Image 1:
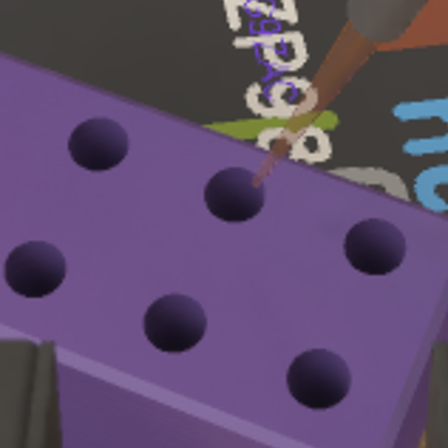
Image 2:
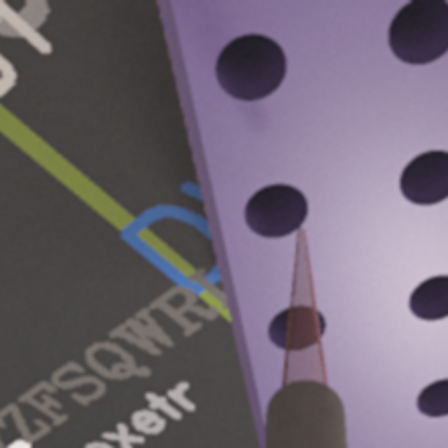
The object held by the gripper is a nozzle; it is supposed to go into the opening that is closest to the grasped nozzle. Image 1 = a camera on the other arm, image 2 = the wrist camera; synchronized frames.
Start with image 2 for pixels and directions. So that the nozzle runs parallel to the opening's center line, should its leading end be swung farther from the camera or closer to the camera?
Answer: closer
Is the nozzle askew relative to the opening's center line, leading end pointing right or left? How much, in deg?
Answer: 6 degrees right
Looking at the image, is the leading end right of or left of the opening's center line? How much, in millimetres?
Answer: 2.6 mm right
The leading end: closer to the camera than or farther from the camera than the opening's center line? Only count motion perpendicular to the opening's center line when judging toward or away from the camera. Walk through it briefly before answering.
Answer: Image 2: leading end at [301, 231], opening at [276, 211]
Image 1: leading end at [254, 184], opening at [234, 194]
Let g be the gap along the axis, d the offset away from image 2's camera, and s the offset to the right in image 2
s ≈ 2.6 mm
In image 2 it looks 3.3 mm out along the axis: 0.6 g + 0.8 d - 0.01 s = 3.3
In image 1 it looks 2.8 mm across the axis (right is positive): -0.94 d - 0.34 s = 2.8
Solving: g = 10.8 mm, d = -3.9 mm
Answer: closer
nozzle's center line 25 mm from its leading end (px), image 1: [312, 104]
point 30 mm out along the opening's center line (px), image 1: [232, 97]
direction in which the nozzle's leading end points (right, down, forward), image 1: [-0.30, 0.45, 0.84]
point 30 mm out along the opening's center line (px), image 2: [314, 355]
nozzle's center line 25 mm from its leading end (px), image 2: [303, 312]
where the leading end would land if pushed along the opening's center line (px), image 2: [288, 183]
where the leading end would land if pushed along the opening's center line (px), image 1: [254, 217]
